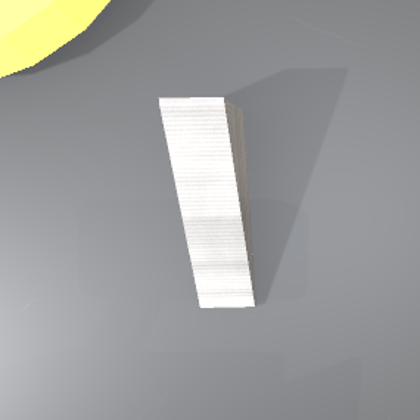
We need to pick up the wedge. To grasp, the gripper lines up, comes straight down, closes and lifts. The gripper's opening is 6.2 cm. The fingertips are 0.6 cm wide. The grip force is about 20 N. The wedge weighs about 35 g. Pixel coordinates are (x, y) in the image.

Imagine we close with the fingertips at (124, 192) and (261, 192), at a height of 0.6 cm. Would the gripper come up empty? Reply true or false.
false
